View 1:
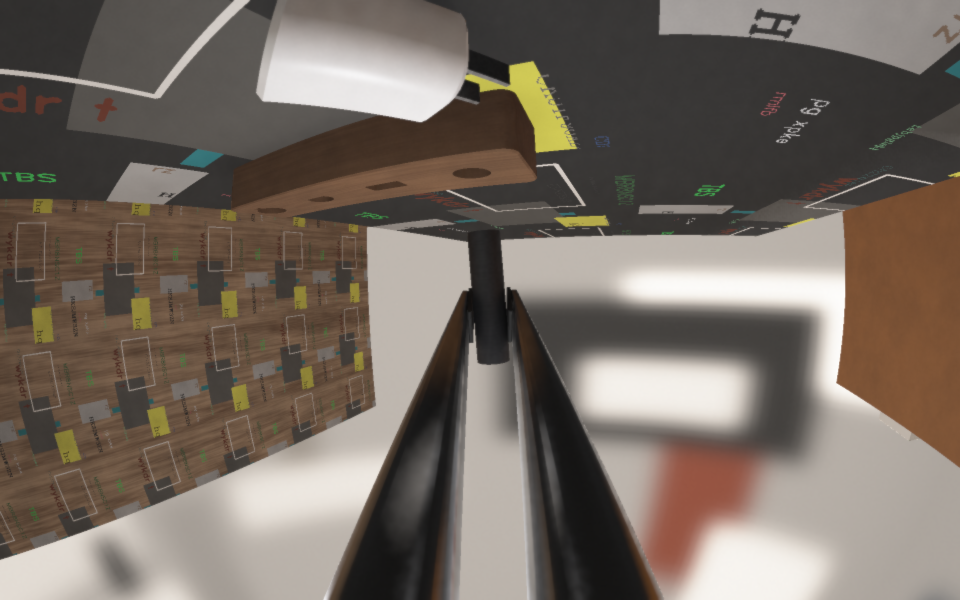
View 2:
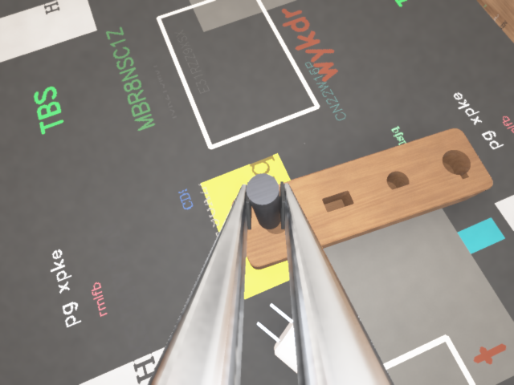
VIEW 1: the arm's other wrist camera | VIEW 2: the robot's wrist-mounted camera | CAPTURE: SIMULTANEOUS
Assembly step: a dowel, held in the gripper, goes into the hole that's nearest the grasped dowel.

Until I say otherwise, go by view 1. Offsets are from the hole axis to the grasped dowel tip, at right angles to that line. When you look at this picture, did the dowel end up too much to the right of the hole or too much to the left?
right
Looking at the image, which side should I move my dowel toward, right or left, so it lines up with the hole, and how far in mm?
Left, 4.2 mm
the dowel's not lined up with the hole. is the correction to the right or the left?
to the left
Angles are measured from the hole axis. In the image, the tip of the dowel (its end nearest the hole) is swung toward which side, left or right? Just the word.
left
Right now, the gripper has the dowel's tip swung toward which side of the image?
Left
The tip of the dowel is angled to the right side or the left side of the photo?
It is angled to the left side.
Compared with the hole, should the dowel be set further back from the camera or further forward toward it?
Further back
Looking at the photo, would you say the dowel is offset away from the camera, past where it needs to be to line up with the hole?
No
